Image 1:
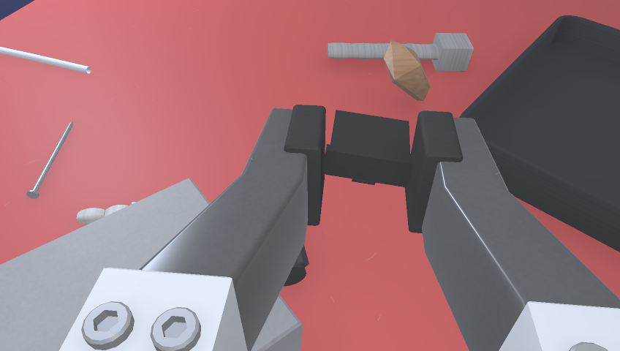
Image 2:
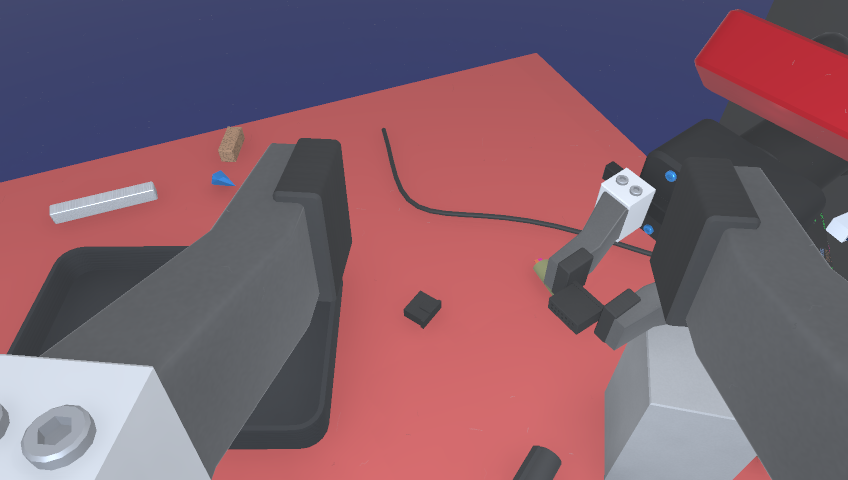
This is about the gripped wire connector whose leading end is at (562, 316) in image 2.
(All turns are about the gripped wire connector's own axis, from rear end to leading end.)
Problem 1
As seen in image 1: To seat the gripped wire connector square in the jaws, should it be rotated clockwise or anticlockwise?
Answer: anticlockwise
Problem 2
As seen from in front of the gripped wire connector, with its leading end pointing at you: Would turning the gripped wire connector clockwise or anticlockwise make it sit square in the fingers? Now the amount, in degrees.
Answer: clockwise, 6 deg
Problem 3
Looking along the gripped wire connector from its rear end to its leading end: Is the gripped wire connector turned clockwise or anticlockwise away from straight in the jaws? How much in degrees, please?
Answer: clockwise, 6 deg
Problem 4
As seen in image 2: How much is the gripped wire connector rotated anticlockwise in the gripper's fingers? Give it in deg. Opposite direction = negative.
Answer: 6
